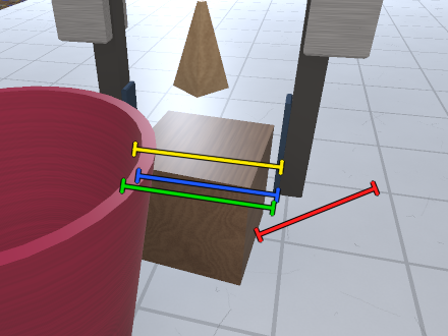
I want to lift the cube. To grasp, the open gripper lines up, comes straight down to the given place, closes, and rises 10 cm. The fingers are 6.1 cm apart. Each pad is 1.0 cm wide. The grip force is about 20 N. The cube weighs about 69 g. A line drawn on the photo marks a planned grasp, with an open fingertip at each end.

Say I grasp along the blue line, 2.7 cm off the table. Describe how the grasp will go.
It's held firmly, and lifts cleanly.
